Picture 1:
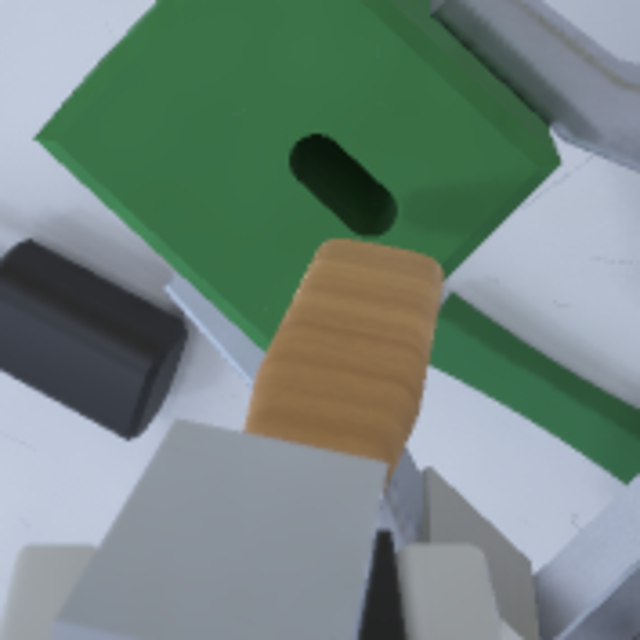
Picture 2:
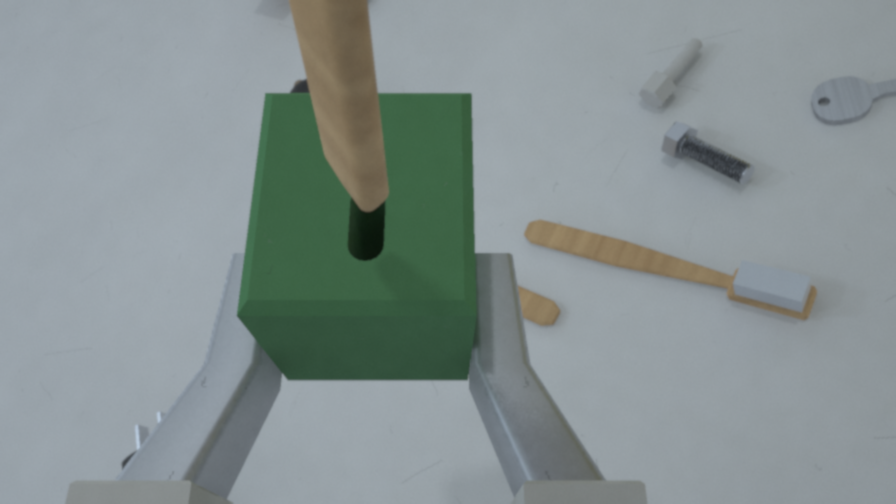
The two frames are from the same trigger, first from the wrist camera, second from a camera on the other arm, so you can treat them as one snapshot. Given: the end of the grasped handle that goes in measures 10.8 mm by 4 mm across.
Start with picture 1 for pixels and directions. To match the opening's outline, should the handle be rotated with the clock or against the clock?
with
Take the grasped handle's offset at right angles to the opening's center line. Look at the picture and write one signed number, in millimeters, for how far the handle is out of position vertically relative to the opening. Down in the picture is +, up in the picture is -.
+2.3 mm
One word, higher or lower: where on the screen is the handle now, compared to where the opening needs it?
lower
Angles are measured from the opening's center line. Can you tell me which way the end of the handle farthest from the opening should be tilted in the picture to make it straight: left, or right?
Right
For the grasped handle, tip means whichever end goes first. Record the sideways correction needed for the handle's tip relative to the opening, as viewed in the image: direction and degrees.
Left, 4°
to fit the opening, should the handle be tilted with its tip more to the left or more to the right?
left
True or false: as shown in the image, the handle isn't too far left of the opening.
True
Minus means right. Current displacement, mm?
-3.8 mm
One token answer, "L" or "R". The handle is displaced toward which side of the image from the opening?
R
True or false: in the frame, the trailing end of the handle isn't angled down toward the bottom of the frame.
True
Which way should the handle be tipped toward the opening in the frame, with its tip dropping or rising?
rising
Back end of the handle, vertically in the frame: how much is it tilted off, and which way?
4°, up
